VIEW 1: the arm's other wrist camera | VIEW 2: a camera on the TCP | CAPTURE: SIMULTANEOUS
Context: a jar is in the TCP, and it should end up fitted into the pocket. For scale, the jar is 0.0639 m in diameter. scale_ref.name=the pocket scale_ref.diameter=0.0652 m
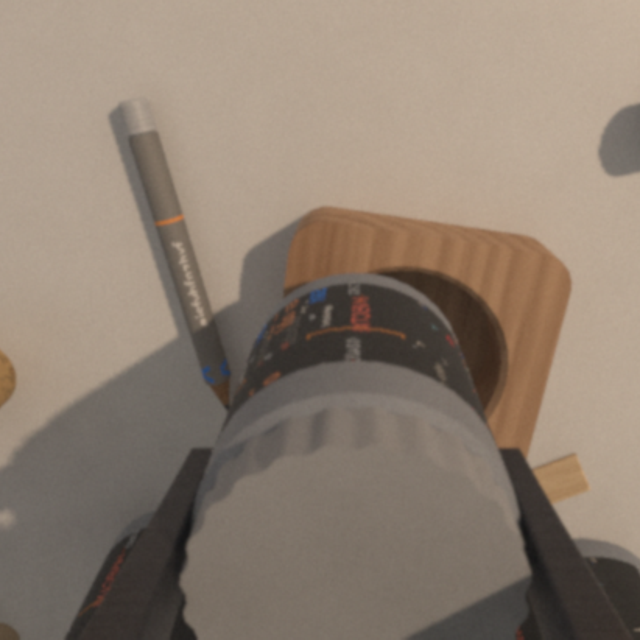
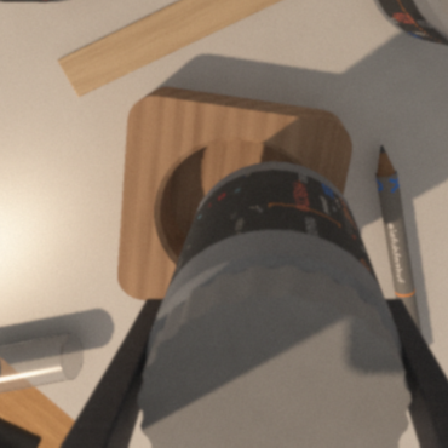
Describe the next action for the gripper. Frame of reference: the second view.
Move the jar 14.9 mm left and 2.8 mm closer to the camera. Then guide it straight in.
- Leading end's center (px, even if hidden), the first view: (355, 370)
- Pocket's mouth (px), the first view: (401, 368)
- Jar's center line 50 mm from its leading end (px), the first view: (355, 468)
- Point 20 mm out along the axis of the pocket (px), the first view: (405, 399)
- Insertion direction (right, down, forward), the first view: [0.00, -0.29, 0.96]
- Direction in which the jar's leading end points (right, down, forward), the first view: [0.00, -0.29, 0.96]
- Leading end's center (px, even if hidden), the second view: (274, 237)
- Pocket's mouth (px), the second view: (238, 218)
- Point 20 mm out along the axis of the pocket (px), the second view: (234, 240)
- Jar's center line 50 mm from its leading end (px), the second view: (274, 313)
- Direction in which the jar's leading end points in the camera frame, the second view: [0.00, -0.29, 0.96]
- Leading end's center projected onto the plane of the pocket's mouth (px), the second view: (274, 227)
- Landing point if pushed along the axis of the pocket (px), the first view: (355, 357)
